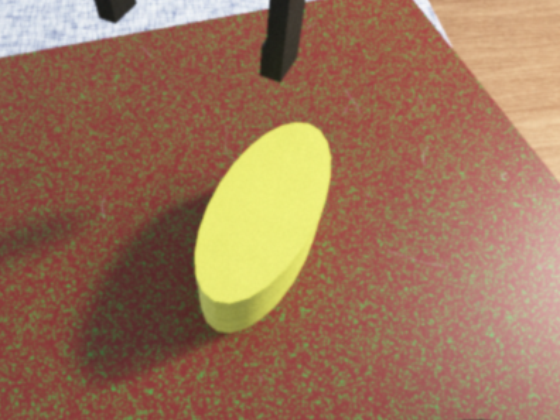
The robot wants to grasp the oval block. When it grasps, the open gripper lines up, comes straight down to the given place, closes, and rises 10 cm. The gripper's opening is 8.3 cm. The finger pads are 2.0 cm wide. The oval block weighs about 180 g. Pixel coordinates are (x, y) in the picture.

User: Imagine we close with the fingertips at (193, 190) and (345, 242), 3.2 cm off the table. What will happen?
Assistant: It's held firmly, and lifts cleanly.
